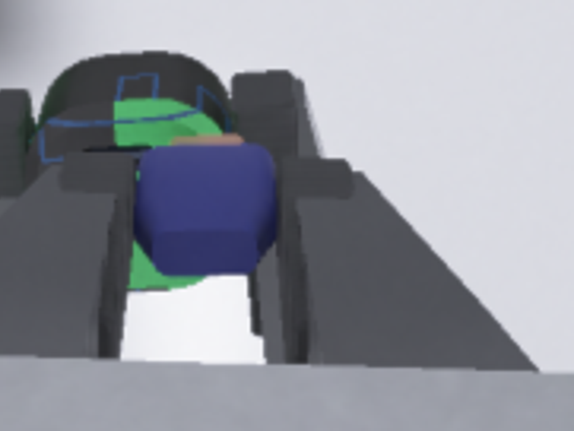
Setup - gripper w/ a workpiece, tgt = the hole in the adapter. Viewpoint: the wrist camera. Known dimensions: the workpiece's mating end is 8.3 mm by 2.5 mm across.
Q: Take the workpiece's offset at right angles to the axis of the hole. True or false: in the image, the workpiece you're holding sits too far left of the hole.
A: False
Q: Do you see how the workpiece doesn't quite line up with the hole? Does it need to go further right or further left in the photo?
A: It needs to go further left.
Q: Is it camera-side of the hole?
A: Yes.
